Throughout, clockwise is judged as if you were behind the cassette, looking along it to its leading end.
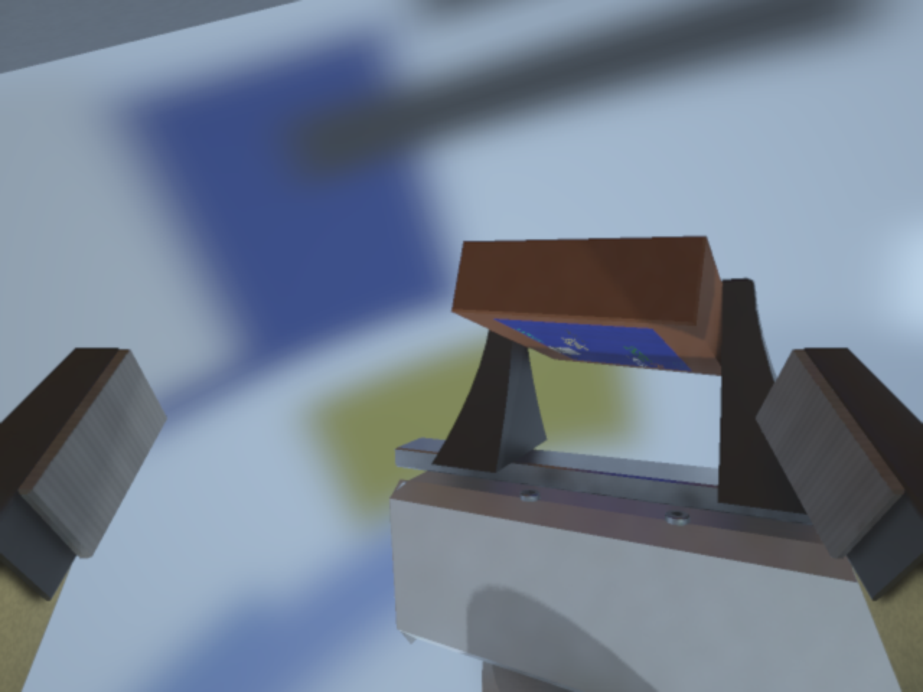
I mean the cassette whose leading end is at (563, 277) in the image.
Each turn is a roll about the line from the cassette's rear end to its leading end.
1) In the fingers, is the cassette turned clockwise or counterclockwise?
Counterclockwise
